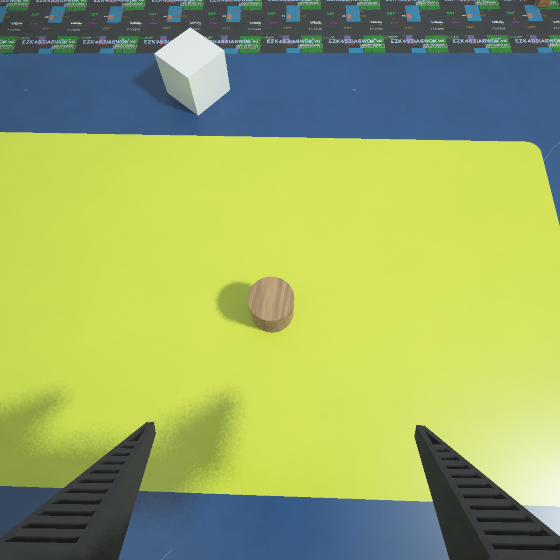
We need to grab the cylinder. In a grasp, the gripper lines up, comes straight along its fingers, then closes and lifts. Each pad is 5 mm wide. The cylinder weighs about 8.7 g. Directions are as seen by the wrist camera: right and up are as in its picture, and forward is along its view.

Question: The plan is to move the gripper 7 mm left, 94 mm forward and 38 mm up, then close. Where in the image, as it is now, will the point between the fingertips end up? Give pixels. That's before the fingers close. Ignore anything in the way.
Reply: (270, 304)

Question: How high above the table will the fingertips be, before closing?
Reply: 18 mm

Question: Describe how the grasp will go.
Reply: It's held firmly, and lifts cleanly.

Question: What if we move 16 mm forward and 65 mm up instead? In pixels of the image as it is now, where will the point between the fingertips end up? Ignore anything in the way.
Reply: (284, 248)

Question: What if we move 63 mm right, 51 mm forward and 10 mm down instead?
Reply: (415, 411)

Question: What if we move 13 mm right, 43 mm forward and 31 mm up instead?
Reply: (312, 326)

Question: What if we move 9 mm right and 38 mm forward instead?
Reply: (303, 398)

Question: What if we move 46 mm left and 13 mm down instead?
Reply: (151, 466)

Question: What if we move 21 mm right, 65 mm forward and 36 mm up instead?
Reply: (324, 312)

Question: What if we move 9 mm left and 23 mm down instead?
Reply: (258, 494)

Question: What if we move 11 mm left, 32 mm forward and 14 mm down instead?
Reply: (258, 434)
